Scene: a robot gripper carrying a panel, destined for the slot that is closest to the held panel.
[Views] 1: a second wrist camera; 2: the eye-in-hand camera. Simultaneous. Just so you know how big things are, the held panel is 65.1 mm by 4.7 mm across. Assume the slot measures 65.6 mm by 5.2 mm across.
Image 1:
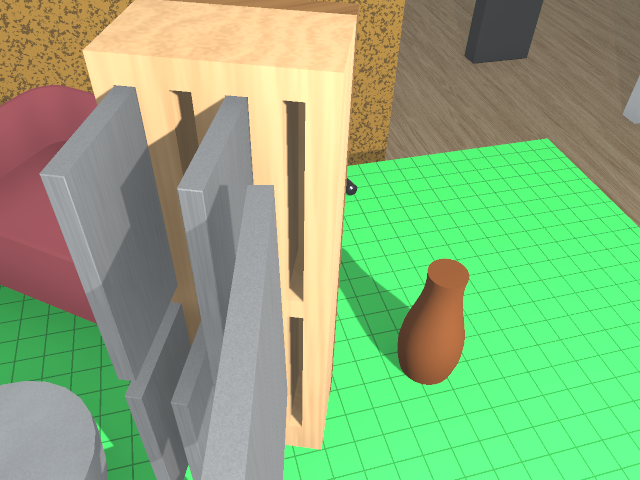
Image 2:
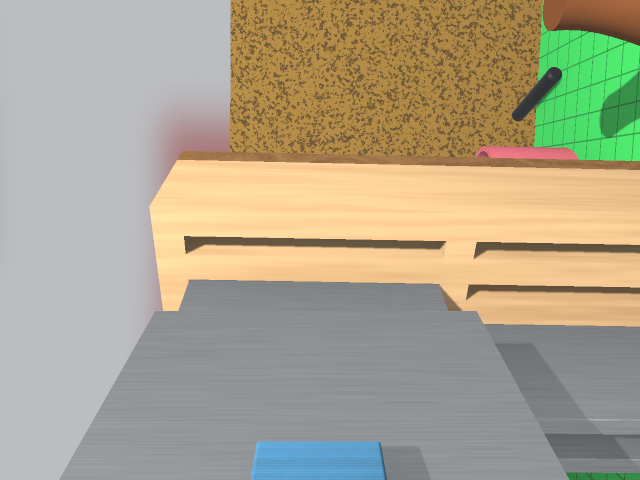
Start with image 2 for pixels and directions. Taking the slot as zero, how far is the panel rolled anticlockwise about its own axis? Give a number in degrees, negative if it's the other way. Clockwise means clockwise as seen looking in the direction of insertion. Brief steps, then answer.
Across its leading end, its midline runs from (156, 320) to (475, 320)
Matched to the slot, that would run from (156, 317) to (474, 324)
So it's rolled about 1° anticlockwise
Answer: +1
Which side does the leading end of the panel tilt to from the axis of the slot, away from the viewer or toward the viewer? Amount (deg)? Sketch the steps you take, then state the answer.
If it were straight, the panel would be seen about 37° from end-on
It's seen about 29° from end-on
Its tail end leans 37 - 29 = 8° toward the viewer, so its leading end points away from the viewer
Answer: Away, 8°
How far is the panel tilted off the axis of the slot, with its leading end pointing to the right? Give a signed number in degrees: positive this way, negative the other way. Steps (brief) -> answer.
Leading end at (315, 320)
30 mm back along its center line: (315, 416)
If it were straight, that would be at (316, 436)
The difference has a component of 1.4 px to the left
At about 6.41 px/mm, that's 1.4 / 6.41 = 0.2 mm
Its tail end leans asin(0.2 / 30) = 0° that way
Answer: 0
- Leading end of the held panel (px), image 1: (271, 305)
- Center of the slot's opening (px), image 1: (294, 216)
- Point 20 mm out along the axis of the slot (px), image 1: (279, 271)
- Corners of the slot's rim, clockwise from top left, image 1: (281, 100), (305, 102), (303, 301), (286, 299)
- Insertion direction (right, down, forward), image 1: [0.14, -0.67, 0.73]
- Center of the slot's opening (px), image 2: (315, 247)
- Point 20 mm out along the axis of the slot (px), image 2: (315, 292)
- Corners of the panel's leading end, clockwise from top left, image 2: (155, 310), (476, 310), (474, 330), (157, 330)
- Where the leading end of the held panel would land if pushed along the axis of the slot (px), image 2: (315, 247)
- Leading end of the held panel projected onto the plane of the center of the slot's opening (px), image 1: (294, 216)
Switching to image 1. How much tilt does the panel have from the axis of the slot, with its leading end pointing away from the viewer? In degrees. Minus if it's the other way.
+2
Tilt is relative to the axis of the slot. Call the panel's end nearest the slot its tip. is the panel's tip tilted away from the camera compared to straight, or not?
yes
